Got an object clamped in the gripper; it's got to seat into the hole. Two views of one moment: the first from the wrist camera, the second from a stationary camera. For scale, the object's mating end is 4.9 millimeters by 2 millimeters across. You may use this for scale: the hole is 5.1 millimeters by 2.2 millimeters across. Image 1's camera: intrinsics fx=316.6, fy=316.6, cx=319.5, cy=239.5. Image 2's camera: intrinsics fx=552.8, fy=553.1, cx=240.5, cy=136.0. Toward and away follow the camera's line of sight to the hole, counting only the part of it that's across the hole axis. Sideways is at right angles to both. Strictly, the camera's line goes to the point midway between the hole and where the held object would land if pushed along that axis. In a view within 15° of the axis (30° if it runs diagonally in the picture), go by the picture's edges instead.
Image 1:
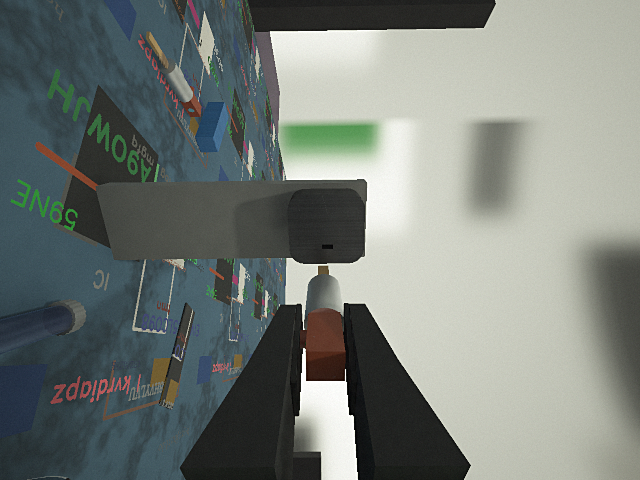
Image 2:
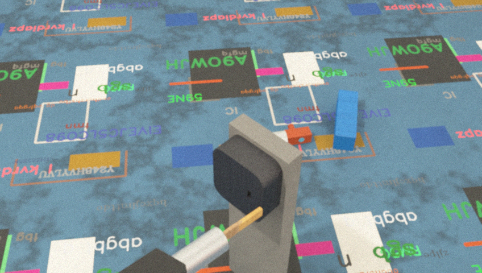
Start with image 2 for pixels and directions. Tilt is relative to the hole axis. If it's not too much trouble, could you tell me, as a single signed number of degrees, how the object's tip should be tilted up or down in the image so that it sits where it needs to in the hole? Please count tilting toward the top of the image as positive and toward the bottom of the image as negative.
+5°

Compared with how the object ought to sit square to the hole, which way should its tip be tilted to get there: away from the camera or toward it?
Away from the camera

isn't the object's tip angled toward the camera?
yes

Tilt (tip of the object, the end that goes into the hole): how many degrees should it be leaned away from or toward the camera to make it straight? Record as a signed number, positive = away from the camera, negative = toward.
3°

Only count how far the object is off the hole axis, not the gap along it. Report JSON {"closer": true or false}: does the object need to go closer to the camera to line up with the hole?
{"closer": false}

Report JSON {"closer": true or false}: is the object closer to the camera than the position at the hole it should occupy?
{"closer": true}

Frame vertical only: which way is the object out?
Toward the bottom
